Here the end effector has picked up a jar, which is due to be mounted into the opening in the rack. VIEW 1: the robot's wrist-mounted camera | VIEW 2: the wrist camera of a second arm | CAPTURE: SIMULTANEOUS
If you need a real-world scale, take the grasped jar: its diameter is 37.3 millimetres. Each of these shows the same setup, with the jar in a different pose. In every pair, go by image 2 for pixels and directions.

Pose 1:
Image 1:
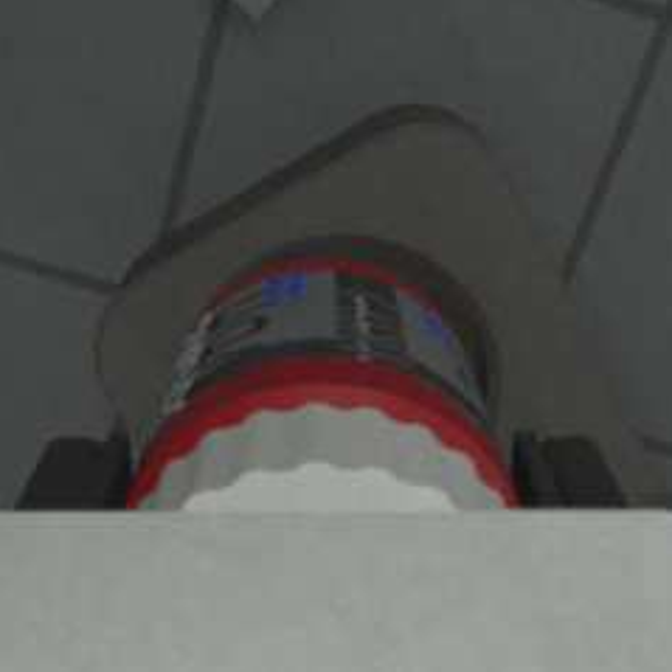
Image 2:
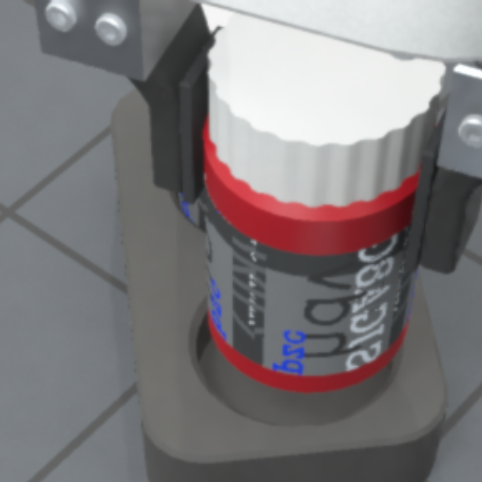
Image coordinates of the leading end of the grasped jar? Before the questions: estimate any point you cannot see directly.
(307, 319)
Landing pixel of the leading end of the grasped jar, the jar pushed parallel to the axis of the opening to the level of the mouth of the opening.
(305, 350)

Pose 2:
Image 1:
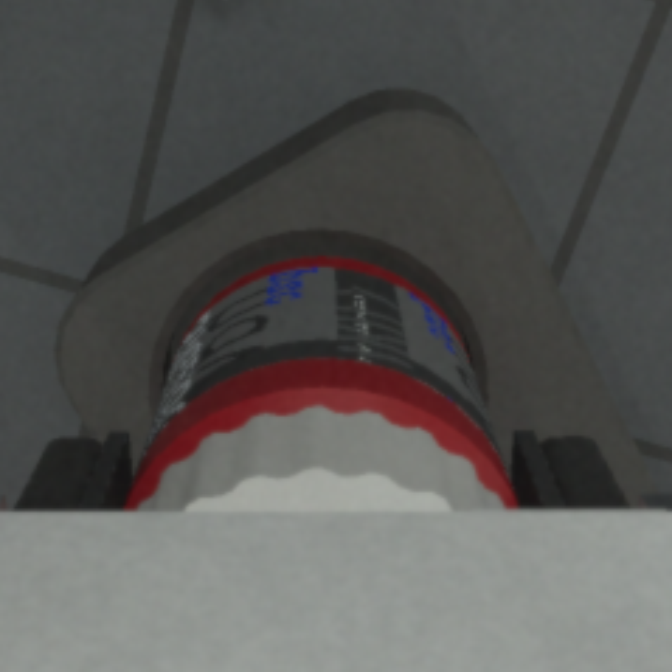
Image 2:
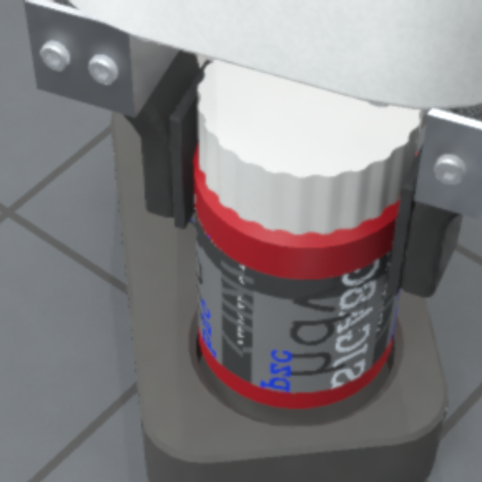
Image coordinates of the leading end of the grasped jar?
(294, 337)
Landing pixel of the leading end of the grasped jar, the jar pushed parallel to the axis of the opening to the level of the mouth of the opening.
(294, 338)

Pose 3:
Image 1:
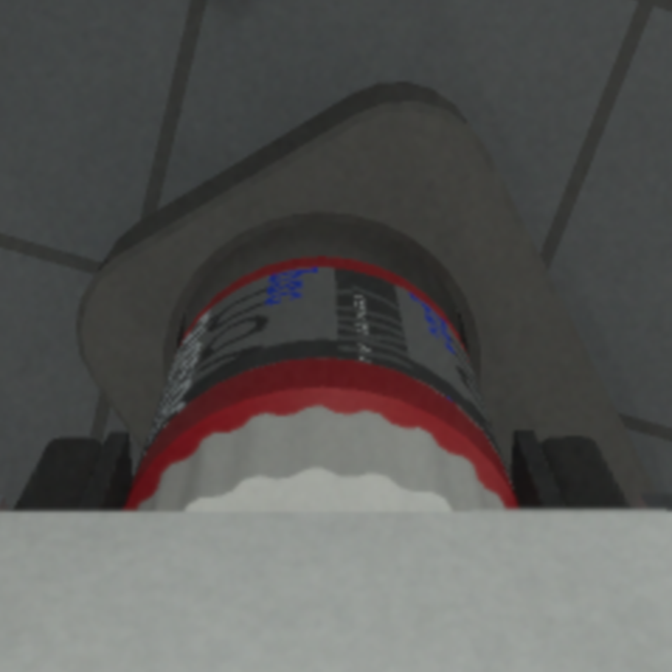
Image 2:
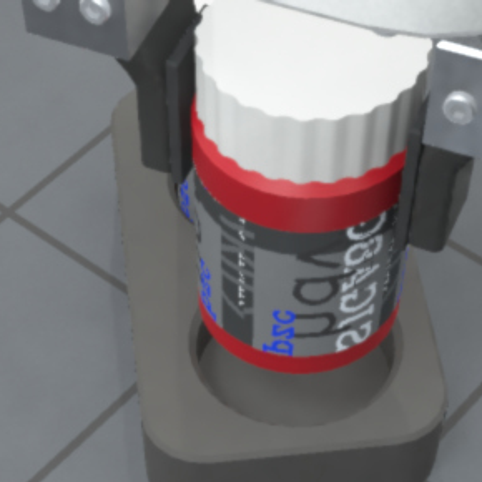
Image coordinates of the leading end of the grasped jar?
(298, 301)
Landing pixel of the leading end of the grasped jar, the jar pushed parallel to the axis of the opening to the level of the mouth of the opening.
(295, 340)

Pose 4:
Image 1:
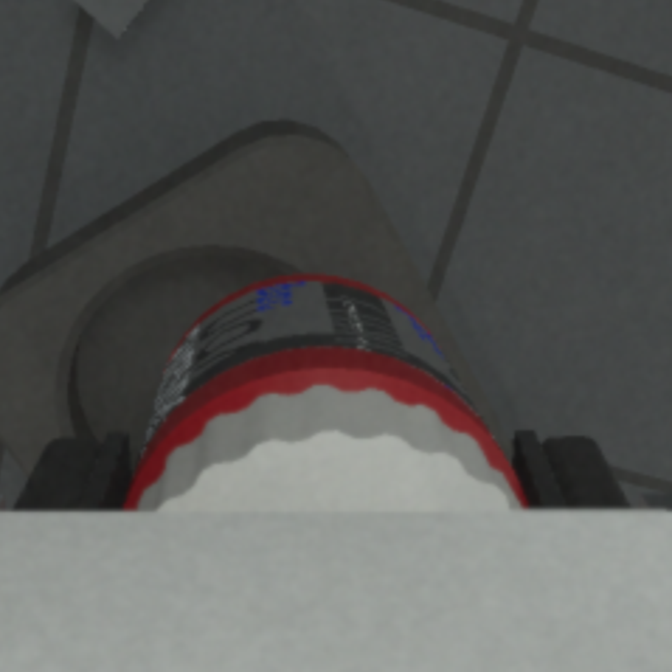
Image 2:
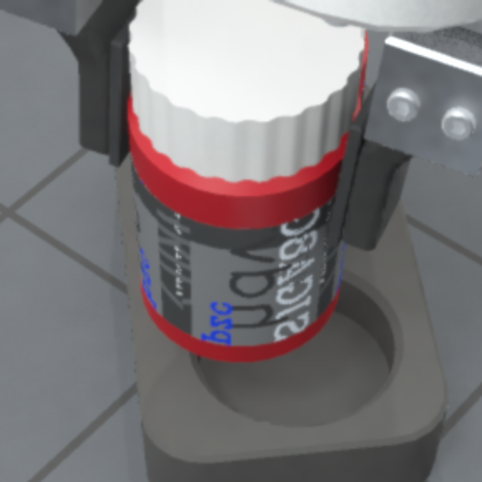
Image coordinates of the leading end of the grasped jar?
(239, 288)
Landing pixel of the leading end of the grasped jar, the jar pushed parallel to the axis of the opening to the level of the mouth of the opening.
(239, 326)

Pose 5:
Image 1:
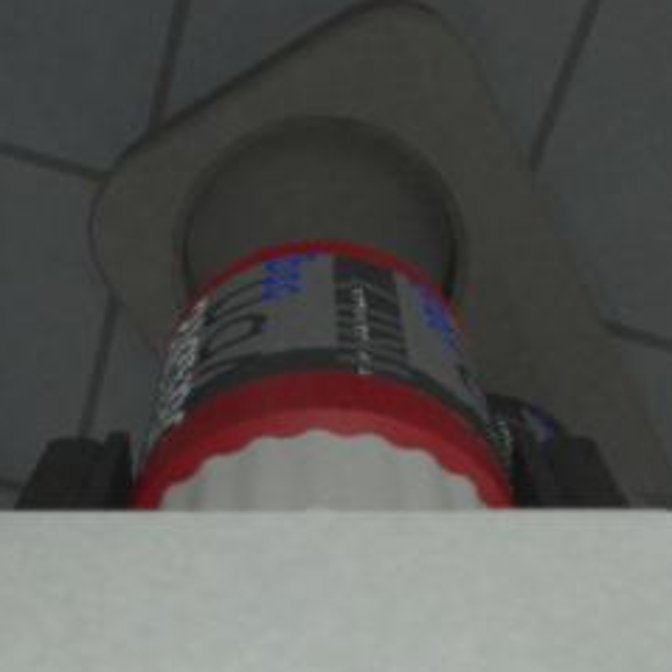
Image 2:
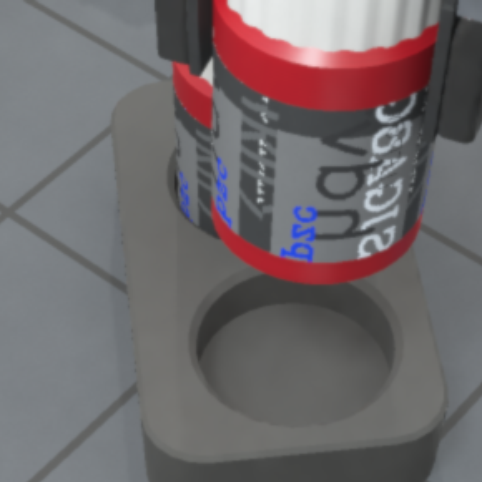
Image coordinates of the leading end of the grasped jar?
(315, 217)
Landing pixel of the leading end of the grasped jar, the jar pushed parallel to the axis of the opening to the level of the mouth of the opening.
(308, 317)

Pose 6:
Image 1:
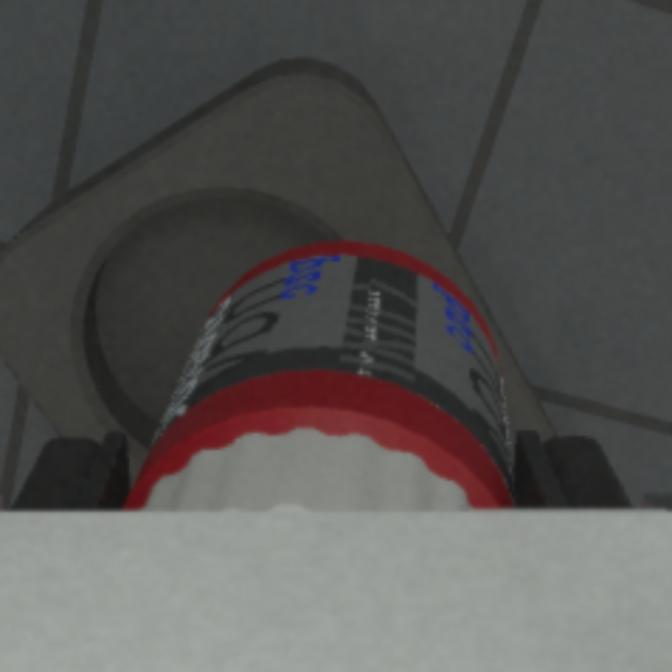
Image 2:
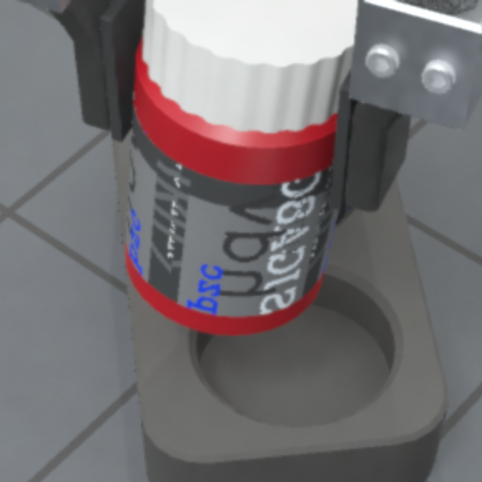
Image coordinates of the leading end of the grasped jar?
(223, 267)
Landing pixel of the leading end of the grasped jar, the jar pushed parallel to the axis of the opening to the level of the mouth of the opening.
(223, 314)
